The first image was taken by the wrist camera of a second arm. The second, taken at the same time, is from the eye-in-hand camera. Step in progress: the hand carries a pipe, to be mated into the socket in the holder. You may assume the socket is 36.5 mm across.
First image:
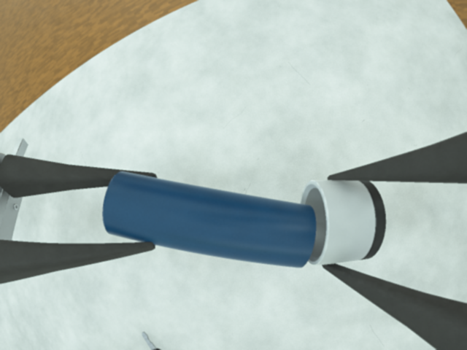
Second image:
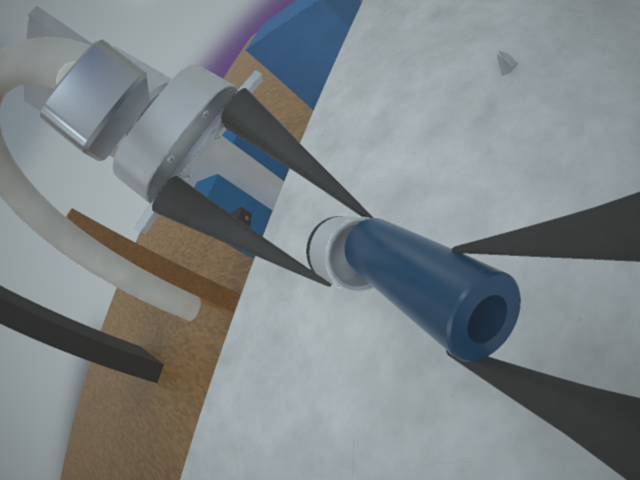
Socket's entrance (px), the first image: [311, 222]
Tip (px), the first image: [303, 236]
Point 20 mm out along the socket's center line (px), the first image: [273, 224]
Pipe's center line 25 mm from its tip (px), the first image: [256, 229]
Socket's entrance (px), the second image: [361, 255]
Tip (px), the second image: [372, 247]
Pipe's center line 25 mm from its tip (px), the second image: [392, 259]
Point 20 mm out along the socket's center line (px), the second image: [379, 260]
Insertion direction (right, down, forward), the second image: [-0.37, -0.08, 0.93]
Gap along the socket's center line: 3.7 mm
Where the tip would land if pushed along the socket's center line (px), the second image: [369, 246]
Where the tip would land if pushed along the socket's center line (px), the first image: [310, 236]

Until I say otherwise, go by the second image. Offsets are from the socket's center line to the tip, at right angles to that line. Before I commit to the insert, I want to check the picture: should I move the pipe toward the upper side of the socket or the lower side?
Move it toward the lower side in the picture.

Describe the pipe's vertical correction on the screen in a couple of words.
Move it down

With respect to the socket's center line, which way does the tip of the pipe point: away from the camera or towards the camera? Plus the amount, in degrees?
4° away

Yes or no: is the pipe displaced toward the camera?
No

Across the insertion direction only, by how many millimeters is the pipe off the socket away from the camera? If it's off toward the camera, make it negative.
+3.7 mm

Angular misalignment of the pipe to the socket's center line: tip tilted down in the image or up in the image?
Up

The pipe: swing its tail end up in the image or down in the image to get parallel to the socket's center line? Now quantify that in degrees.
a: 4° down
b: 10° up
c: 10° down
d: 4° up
b
